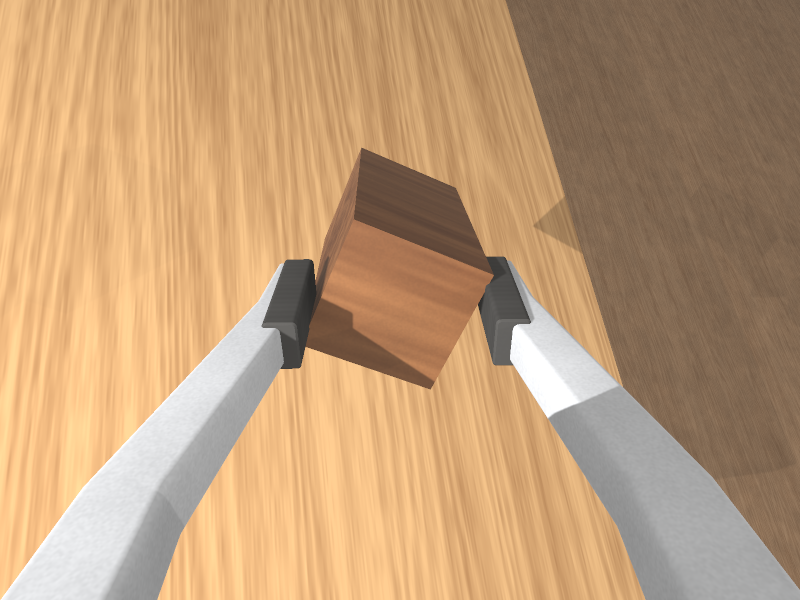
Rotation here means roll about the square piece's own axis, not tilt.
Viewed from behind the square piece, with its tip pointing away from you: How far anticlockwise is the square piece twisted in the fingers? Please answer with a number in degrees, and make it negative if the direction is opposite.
-24
